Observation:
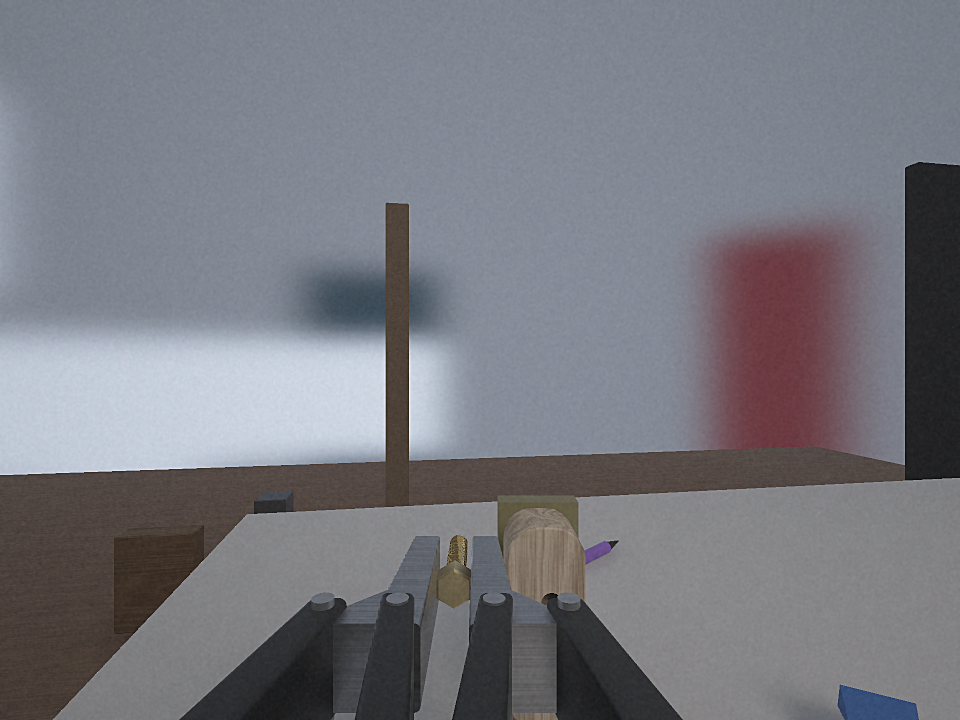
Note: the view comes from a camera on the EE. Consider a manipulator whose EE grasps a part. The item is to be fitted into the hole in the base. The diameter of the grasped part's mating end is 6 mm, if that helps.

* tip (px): [458, 543]
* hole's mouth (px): [551, 603]
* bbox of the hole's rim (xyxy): [541, 593, 562, 613]
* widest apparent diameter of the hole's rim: 21 px
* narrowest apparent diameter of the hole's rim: 21 px
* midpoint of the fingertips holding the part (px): [456, 566]
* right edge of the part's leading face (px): [467, 542]
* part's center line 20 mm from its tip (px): [456, 569]
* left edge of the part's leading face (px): [450, 544]
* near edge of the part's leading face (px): [457, 534]
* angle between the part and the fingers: 0°
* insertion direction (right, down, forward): [0.00, 0.00, 1.00]
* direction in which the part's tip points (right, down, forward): [0.00, 0.00, 1.00]
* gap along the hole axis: 4 mm
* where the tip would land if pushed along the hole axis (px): [459, 538]
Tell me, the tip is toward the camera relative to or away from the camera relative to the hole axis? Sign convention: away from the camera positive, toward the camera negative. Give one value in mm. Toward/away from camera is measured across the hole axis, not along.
-26
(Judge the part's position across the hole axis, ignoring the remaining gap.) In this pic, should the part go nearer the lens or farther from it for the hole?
Farther
